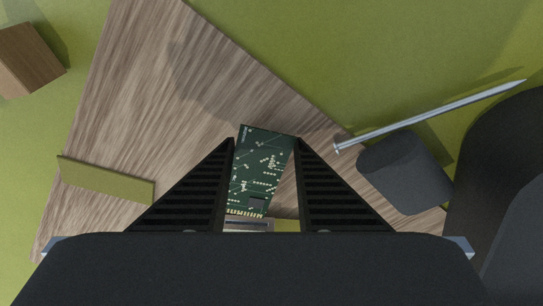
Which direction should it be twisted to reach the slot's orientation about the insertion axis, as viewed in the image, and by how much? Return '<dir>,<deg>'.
clockwise,4
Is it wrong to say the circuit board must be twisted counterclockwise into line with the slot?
Yes
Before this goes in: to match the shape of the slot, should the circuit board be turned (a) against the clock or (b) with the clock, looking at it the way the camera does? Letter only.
b
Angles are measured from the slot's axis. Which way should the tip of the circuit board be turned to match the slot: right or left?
Right
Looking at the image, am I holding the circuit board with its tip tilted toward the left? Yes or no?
Yes
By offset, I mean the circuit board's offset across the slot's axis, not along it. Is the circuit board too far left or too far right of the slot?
left
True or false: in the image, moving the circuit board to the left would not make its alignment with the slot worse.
False
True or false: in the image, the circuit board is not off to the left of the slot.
False
